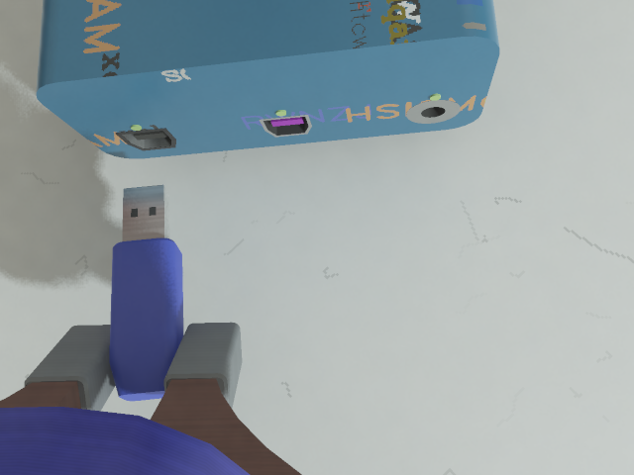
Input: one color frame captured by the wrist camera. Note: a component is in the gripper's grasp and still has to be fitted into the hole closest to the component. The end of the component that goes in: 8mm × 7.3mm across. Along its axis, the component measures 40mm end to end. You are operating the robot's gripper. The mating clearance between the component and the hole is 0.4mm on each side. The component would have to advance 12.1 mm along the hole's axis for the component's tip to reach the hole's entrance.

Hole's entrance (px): [150, 140]
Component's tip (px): [148, 194]
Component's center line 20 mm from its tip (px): [148, 288]
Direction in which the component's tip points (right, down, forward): [-0.10, -0.92, 0.38]
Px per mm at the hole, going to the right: 5.0
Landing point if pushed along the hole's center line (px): [149, 138]
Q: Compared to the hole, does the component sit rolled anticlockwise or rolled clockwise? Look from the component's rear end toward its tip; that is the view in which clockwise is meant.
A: Clockwise
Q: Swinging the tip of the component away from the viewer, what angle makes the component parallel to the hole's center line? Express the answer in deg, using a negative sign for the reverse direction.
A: -9
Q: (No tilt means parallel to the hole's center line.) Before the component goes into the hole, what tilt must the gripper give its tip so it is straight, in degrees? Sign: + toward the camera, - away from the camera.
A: +9°
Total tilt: 9°
